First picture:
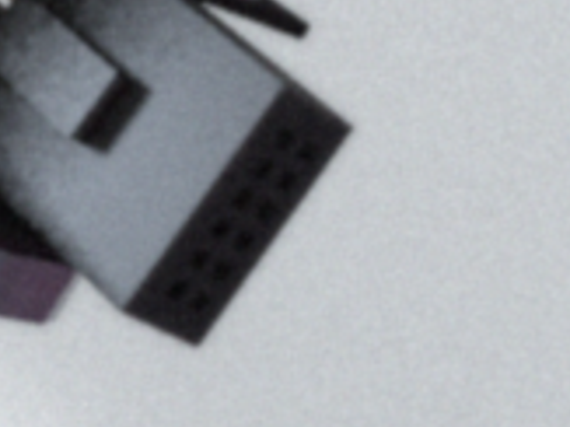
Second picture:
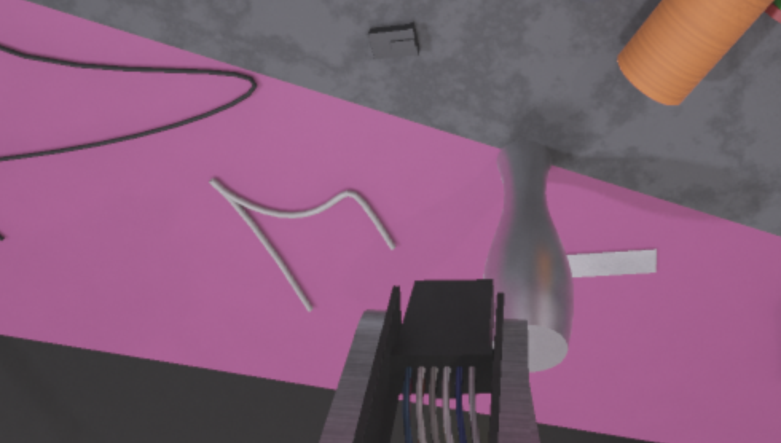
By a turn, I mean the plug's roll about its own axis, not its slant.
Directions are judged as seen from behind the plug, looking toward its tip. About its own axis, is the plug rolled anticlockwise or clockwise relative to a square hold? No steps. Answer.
anticlockwise
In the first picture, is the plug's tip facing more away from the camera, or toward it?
toward
